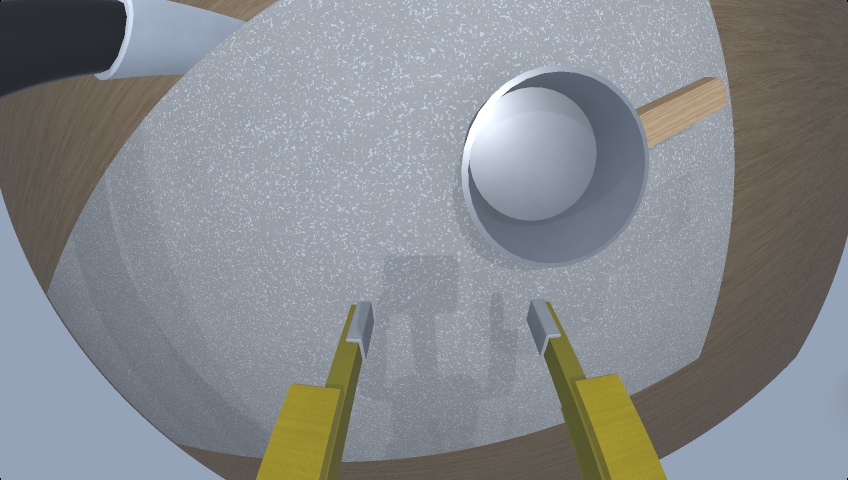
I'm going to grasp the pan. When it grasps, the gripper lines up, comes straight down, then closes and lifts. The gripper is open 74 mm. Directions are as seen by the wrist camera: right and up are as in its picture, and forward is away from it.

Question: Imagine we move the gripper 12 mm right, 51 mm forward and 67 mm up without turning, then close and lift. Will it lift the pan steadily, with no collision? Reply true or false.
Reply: false

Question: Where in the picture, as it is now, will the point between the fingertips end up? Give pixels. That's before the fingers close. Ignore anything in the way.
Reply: [463, 187]

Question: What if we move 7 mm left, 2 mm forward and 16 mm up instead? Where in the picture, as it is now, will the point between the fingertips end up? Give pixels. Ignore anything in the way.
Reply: [437, 277]

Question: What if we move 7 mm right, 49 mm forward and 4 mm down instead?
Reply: [455, 299]
